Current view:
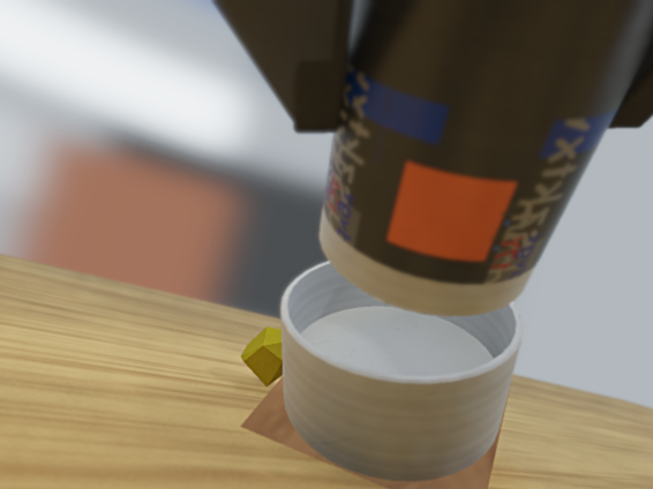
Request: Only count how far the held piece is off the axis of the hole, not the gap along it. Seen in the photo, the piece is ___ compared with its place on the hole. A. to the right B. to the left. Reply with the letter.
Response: A
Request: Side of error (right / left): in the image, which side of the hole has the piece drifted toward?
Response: Right
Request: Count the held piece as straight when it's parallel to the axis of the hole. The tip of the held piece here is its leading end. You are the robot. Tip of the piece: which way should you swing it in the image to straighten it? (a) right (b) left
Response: a
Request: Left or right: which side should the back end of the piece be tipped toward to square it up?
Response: Left
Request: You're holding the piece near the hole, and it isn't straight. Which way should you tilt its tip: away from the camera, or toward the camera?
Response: toward
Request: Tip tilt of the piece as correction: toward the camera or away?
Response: As correction, the tip should be tilted 9.3° toward the camera.
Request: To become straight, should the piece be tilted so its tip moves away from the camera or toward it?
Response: It should be tilted so its tip moves toward the camera.
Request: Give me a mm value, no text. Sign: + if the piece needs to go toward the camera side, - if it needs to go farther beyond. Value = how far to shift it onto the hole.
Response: -6.9
